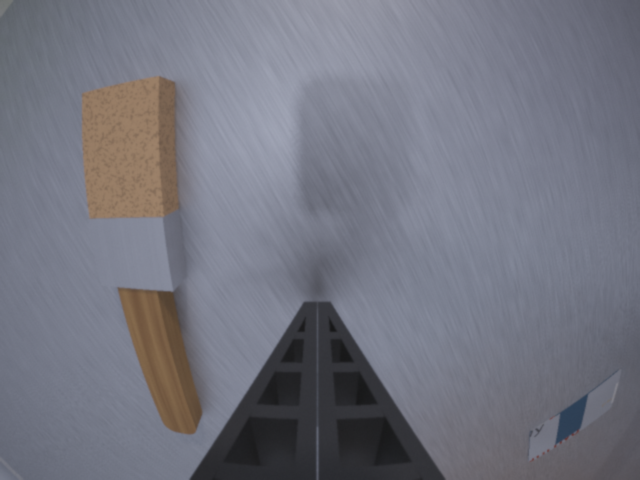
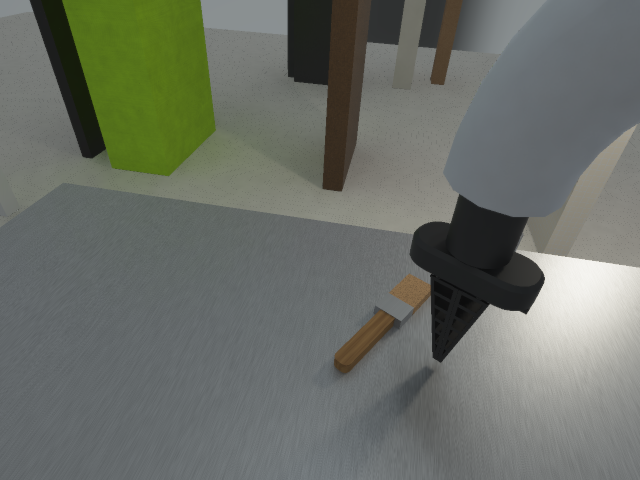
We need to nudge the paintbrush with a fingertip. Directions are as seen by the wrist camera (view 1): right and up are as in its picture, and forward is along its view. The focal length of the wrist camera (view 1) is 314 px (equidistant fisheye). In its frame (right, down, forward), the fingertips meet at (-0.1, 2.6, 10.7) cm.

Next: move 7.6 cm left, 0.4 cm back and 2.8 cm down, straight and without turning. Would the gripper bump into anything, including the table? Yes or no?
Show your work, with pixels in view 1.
Path of the gripper's tip: (317, 314) to (129, 373)
Height above the table: 0.8 cm to 2.0 cm
Nothing is in the way.
Answer: No
